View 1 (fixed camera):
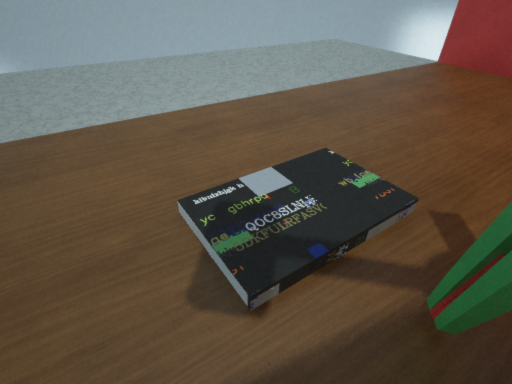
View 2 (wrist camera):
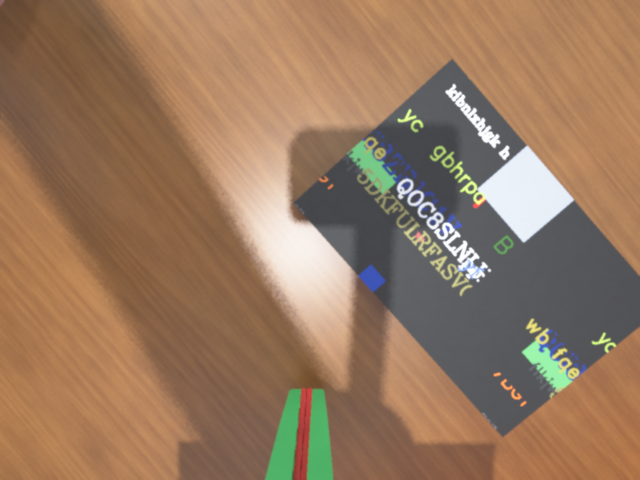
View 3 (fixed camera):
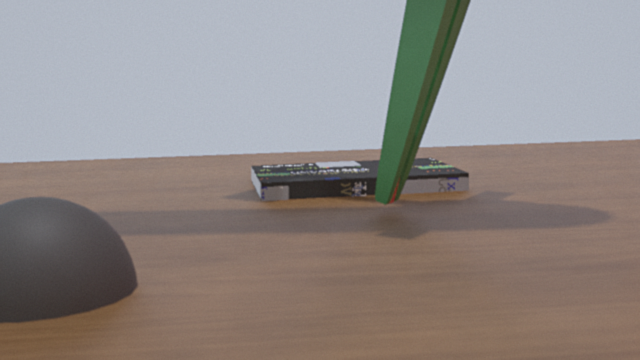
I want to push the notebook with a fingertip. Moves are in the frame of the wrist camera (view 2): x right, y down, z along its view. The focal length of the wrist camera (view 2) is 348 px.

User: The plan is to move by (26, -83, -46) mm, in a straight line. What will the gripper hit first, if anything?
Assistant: Nothing
